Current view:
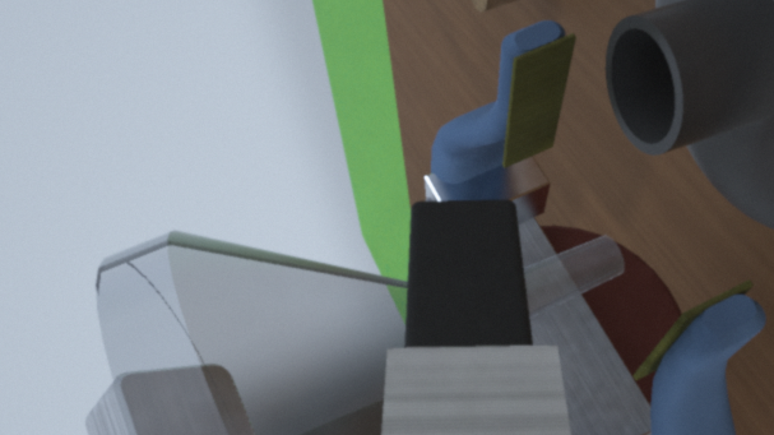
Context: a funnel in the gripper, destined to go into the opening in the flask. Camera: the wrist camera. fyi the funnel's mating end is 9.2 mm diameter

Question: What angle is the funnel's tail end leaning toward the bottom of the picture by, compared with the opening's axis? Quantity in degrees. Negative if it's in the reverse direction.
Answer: 4

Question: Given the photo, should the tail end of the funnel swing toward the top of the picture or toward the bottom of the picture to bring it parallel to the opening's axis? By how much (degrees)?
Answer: Up, 4 deg

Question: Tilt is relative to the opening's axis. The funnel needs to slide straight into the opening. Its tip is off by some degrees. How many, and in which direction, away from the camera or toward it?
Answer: 2 degrees, toward the camera.

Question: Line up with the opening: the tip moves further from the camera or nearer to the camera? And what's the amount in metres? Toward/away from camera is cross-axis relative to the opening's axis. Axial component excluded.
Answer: Nearer, 0.008 m

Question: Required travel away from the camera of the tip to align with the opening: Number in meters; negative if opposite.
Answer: -0.008

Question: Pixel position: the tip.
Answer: (613, 254)

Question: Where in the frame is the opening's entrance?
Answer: (641, 87)

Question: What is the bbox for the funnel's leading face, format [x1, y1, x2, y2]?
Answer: [602, 235, 624, 273]

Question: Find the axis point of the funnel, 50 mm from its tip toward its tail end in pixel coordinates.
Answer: (350, 371)

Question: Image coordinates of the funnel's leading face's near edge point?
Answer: (621, 253)

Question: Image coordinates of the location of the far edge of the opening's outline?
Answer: (615, 102)

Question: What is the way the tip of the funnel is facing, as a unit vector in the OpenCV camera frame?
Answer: [0.90, -0.40, 0.15]

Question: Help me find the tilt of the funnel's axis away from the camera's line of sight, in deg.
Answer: 68 deg

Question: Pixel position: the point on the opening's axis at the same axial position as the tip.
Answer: (588, 104)

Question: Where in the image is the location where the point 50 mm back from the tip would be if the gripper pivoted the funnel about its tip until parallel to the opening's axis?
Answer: (343, 351)

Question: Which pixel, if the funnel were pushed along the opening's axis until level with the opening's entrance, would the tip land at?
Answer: (661, 237)

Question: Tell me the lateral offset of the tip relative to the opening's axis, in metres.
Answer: 0.026 m
